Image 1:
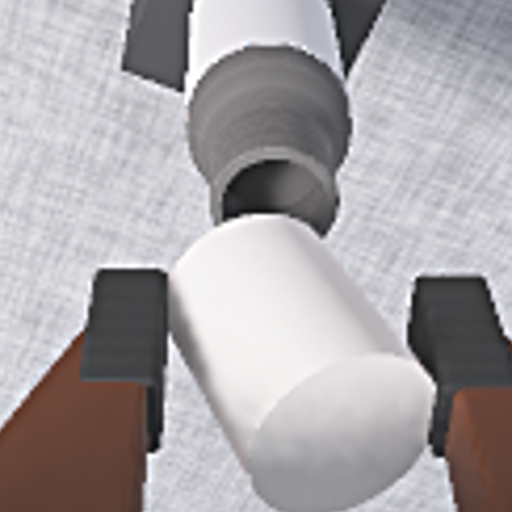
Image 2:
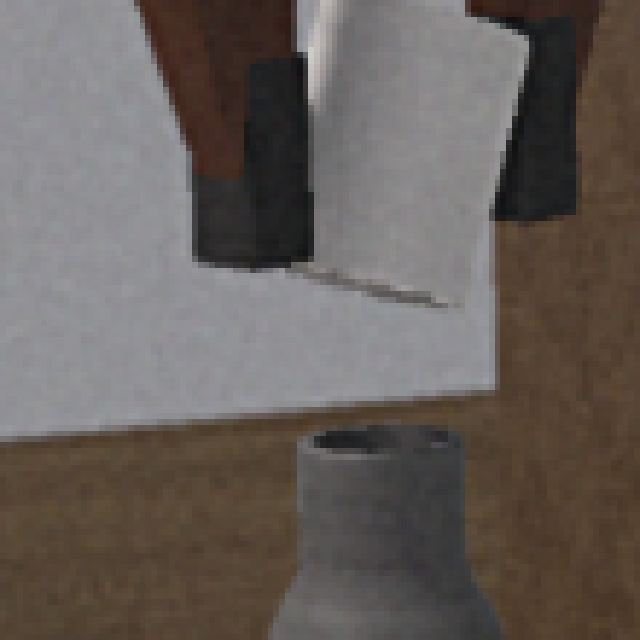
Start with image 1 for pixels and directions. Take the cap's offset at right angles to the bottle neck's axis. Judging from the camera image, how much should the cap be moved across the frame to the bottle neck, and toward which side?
3.7 mm toward the right
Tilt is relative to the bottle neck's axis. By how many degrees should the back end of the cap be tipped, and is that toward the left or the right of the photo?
20°, toward the left.
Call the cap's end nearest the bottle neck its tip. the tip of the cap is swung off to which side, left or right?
left
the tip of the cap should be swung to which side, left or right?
right
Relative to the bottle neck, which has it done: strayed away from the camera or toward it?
away
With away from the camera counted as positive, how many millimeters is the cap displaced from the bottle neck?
1.7 mm
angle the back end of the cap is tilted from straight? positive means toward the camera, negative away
-2°
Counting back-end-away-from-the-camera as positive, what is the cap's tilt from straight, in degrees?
2 degrees
